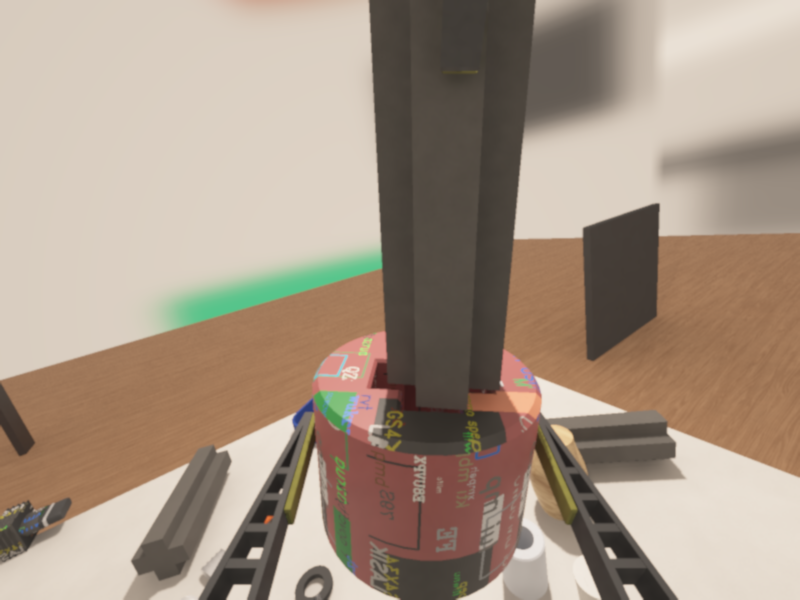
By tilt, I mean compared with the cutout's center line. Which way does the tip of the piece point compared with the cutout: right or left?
Right
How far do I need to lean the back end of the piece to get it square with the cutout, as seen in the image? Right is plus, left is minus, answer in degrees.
2°
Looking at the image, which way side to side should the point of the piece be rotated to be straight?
Left
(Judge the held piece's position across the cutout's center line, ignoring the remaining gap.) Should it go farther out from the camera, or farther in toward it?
Farther out from the camera, 1.1 mm.
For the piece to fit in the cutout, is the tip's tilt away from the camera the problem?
Yes
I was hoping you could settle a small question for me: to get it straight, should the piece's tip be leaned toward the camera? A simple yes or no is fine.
Yes
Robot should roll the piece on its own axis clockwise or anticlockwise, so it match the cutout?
anticlockwise
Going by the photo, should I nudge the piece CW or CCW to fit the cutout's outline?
Nudge it 5° CCW.
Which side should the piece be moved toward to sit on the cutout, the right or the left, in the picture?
left
